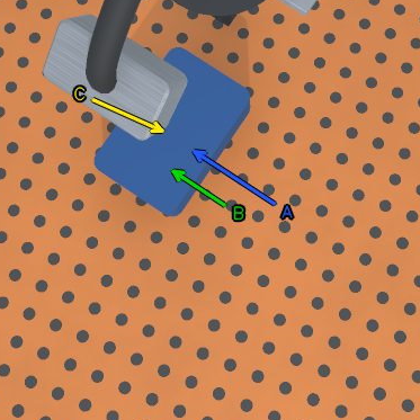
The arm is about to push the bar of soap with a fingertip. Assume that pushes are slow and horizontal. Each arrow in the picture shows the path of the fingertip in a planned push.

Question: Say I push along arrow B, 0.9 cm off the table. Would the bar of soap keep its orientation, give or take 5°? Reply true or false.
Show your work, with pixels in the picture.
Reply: The push goes from (224, 204) to (173, 171).
In the picture, it goes mostly left.
The center of mass is at (175, 133).
The push's line passes below the center of mass.
Pushing left, below the center of mass, turns it clockwise.
Answer: false
